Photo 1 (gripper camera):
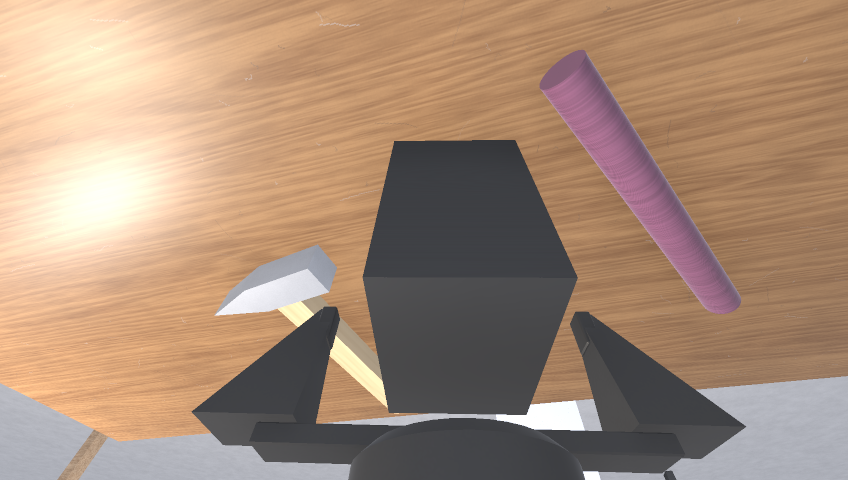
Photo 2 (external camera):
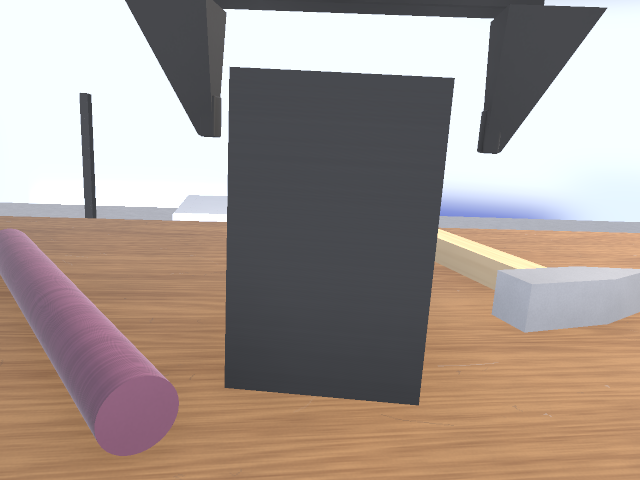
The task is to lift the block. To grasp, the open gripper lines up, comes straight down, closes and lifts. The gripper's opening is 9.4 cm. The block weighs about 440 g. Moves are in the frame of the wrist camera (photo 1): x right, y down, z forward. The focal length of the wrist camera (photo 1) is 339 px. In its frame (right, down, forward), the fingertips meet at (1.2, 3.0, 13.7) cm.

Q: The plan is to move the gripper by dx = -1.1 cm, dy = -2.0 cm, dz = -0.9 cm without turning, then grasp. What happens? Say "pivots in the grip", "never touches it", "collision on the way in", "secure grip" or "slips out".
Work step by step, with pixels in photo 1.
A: Open fingertips: (302, 264) and (552, 269)
Their height above the table: 7.1 cm
Way in: clear.
The fingers overlap it by 2.5 cm from their tips.
Width at the pads: 6.0 cm
Once gripped, the pads press on it about 5° from head-on.
Weight: about 440 g
Center of mass: (455, 268), 2.2 cm horizontally from the middle of where it's gripped
The pads can hold that.
Answer: secure grip

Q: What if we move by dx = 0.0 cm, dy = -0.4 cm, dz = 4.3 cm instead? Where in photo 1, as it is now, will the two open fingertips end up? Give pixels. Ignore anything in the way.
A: (359, 287) and (536, 291)

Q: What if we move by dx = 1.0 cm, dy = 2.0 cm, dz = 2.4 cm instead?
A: (371, 344) and (570, 348)

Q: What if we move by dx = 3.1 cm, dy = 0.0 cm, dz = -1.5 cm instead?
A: (415, 321) and (679, 327)

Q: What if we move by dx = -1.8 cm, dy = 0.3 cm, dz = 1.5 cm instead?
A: (307, 312) and (516, 316)

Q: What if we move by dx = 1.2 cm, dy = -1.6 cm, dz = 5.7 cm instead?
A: (384, 264) and (549, 266)

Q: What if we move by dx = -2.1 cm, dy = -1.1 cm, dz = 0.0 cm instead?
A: (287, 285) and (519, 290)

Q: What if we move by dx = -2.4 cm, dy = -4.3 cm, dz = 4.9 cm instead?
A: (318, 216) and (488, 218)

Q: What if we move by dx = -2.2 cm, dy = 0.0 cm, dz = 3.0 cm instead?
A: (309, 299) and (500, 303)
